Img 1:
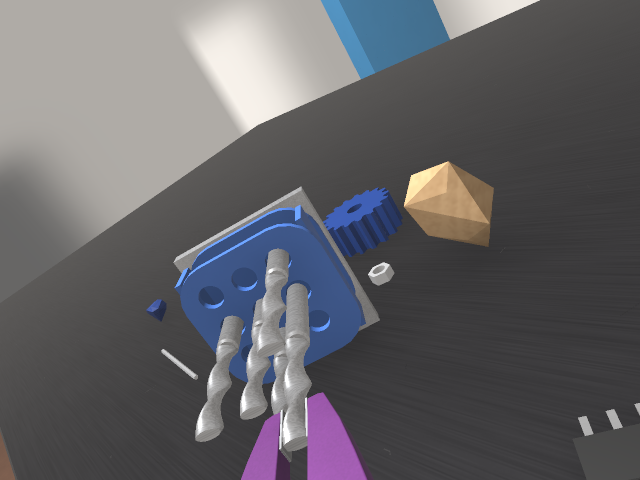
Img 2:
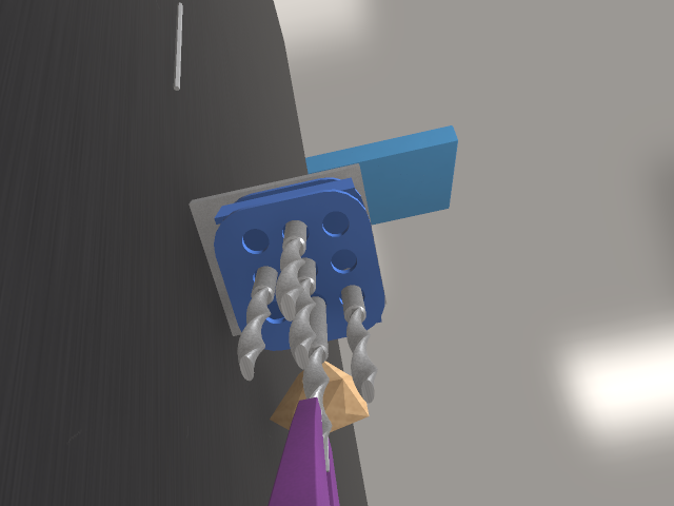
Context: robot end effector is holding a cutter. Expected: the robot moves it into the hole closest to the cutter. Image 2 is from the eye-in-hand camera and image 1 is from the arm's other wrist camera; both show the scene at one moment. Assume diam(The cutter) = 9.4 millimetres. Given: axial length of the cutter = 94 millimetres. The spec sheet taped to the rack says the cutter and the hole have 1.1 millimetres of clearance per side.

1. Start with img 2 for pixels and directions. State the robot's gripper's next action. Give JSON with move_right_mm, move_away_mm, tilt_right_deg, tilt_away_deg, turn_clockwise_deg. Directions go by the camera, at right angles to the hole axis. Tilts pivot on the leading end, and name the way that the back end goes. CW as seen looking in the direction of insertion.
{"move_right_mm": -0.6, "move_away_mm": 0.4, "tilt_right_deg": 0, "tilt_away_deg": 0, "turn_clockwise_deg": 0}
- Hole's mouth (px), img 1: (298, 291)
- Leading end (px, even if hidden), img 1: (297, 291)
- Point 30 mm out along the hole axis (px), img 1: (298, 325)
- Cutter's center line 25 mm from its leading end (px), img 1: (297, 319)
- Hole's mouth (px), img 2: (314, 304)
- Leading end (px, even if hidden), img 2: (315, 304)
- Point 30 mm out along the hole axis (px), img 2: (314, 338)
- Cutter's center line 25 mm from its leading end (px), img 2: (315, 332)
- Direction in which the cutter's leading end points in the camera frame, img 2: [-0.05, -0.36, 0.93]
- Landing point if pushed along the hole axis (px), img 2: (315, 303)
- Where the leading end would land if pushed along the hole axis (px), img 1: (297, 290)
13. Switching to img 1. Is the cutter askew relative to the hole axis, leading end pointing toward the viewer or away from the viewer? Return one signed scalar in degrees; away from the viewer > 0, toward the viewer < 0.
0
